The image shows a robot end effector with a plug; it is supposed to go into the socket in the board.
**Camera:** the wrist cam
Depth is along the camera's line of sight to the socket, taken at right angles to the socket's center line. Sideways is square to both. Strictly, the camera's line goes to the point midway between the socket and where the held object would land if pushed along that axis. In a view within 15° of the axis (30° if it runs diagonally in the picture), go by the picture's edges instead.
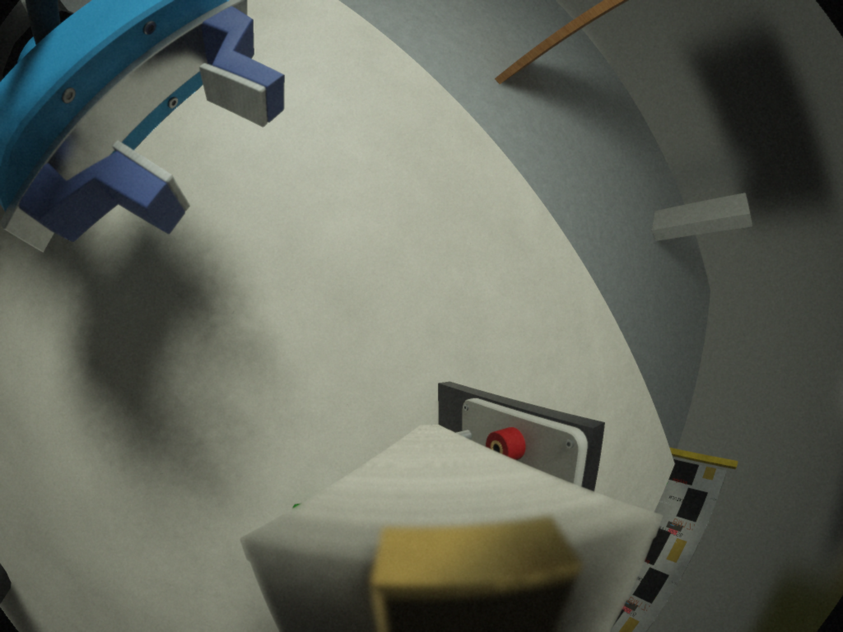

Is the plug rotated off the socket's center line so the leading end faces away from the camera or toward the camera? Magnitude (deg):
Can't tell exactly from this view: somewhere between 23° toward and 5° away. I'd look again from closer, or from another side.
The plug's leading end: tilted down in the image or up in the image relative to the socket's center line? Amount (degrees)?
Can't tell exactly from this view: somewhere between 16° up and 12° down. I'd look again from closer, or from another side.
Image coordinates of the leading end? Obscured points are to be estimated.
[469, 435]
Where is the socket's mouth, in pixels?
[496, 449]
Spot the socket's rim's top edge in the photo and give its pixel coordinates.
[495, 443]
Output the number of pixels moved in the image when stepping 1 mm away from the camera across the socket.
1.2
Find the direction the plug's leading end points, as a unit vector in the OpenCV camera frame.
[0.89, -0.01, 0.45]
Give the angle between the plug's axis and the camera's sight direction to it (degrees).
56
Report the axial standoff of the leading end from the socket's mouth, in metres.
0.0170
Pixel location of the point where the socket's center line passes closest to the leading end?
[469, 457]
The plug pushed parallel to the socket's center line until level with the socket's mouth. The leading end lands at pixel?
[496, 427]
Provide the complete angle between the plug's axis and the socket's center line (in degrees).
0
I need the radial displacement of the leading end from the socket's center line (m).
0.0117
